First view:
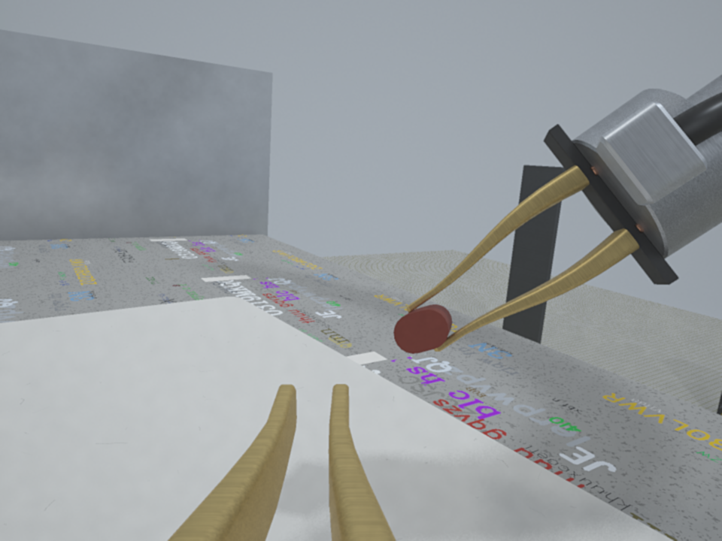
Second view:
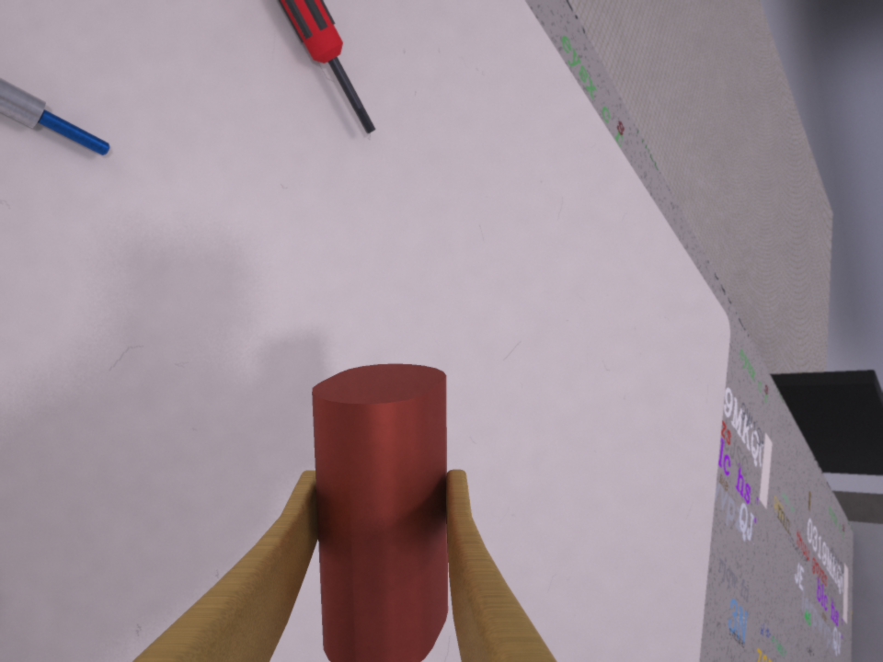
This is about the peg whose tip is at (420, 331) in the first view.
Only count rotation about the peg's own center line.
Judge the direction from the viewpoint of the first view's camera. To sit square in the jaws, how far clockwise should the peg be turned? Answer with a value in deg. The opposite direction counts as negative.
-18.1
